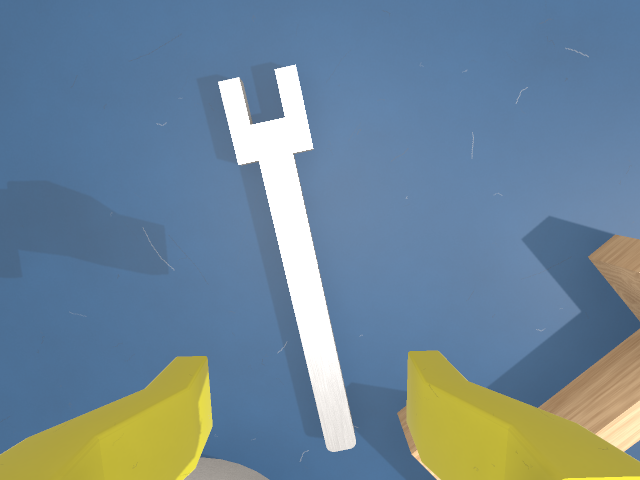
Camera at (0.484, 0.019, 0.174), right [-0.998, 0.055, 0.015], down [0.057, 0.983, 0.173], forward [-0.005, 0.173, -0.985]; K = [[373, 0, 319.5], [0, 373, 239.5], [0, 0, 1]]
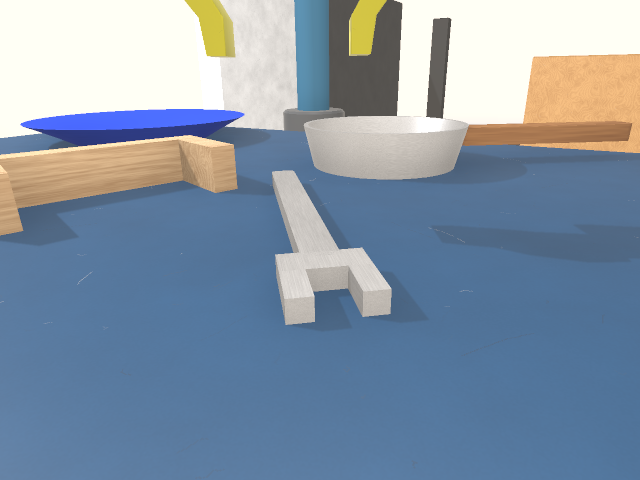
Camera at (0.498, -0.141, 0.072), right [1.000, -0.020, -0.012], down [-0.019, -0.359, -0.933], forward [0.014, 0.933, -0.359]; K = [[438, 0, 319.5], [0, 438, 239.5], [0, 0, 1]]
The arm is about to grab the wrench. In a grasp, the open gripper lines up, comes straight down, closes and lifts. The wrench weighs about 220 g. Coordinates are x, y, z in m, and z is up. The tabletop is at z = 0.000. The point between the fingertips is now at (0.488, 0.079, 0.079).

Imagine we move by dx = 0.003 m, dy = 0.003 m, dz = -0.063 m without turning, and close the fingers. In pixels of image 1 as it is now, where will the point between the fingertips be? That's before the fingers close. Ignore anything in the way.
(304, 315)

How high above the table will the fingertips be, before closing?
0.016 m

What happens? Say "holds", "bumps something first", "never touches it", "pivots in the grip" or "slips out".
never touches it

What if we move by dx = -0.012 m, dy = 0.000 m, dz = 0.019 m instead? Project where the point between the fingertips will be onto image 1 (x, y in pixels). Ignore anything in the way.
(361, 433)

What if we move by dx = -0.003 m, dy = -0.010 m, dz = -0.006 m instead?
(317, 346)

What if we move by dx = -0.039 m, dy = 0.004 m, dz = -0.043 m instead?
(410, 332)

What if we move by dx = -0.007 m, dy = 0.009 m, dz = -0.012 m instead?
(333, 392)

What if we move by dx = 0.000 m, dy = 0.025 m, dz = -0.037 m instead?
(314, 394)

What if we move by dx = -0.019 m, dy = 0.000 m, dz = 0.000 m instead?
(377, 386)

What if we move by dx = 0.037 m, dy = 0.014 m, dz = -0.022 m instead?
(203, 396)

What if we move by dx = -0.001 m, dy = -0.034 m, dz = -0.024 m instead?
(307, 253)
